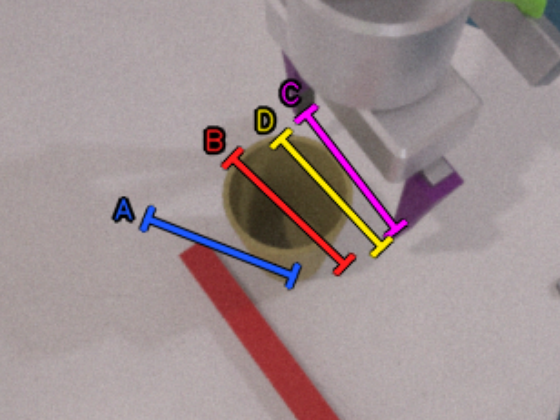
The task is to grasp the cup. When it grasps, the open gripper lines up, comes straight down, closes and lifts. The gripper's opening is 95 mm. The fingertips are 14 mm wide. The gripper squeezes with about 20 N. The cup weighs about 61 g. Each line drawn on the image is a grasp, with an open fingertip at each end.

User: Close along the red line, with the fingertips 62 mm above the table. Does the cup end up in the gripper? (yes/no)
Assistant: yes
